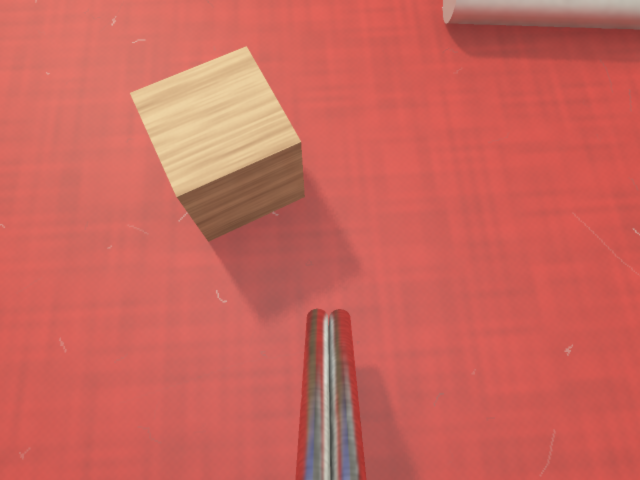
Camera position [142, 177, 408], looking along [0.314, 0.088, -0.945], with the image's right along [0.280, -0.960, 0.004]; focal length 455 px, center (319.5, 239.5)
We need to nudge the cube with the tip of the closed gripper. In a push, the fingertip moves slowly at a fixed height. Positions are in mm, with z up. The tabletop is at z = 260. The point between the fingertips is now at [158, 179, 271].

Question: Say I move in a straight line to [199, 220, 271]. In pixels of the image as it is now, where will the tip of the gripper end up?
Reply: [243, 185]

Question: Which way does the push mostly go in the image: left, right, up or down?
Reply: up

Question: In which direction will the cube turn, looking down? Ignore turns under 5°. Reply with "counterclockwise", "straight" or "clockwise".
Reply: straight

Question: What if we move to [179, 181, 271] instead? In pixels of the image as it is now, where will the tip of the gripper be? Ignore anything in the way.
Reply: [341, 274]

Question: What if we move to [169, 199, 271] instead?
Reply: [275, 289]

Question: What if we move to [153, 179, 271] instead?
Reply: [323, 357]

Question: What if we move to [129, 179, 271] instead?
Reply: [298, 445]
